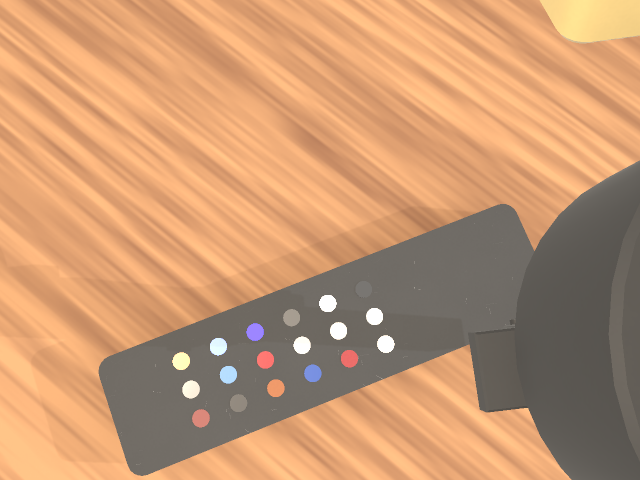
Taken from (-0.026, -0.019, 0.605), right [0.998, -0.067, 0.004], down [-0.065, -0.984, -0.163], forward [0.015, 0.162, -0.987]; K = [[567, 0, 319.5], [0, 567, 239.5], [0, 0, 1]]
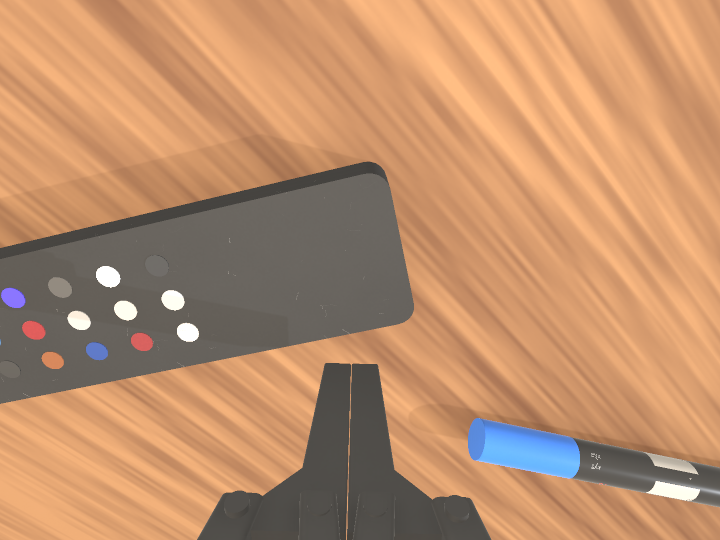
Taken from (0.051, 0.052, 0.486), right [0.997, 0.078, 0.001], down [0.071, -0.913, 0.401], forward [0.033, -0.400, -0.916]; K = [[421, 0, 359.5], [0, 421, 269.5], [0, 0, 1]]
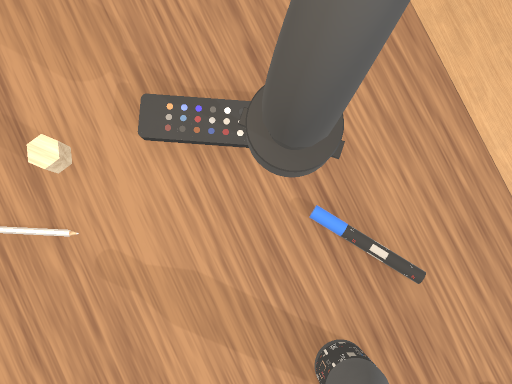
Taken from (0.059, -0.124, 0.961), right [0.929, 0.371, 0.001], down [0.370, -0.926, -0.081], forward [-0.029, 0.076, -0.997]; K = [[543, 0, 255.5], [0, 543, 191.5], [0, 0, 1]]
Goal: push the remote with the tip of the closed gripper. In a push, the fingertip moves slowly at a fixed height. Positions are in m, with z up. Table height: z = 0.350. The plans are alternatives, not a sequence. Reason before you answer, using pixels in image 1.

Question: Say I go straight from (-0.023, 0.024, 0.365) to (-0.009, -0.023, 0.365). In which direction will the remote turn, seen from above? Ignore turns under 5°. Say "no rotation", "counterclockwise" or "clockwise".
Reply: Center of mass: (329, 334)
Path: (316, 233) to (359, 341)
Looking along the push, its line passes 0.011 m left of the center of mass.
Pushing on the left turns it clockwise.
Answer: clockwise

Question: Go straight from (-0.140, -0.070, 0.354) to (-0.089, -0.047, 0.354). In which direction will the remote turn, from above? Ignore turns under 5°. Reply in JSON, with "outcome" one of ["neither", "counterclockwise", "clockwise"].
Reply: Center of mass: (329, 334)
Path: (54, 474) to (174, 408)
Looking along the push, its line passes 0.004 m left of the center of mass.
That leaves almost no lever to turn it.
Answer: {"outcome": "neither"}

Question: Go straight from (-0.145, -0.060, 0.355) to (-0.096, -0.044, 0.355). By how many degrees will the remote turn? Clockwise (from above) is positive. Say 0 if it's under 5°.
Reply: Center of mass: (329, 334)
Path: (39, 449) to (157, 403)
The line of the push goes through the center of mass.
That leaves almost no lever to turn it.
Answer: 0

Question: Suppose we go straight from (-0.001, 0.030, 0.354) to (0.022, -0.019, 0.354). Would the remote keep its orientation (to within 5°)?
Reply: Center of mass: (329, 334)
Path: (364, 220) to (425, 325)
Looking along the push, its line passes 0.039 m left of the center of mass.
Pushing on the left turns it clockwise.
Answer: No

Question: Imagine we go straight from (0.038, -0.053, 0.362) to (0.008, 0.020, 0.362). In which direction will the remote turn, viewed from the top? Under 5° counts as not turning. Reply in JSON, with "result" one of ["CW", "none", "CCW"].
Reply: Center of mass: (329, 334)
Path: (475, 404) to (389, 238)
Looking along the push, its line passes 0.042 m right of the center of mass.
Pushing on the right turns it counterclockwise.
Answer: {"result": "CCW"}
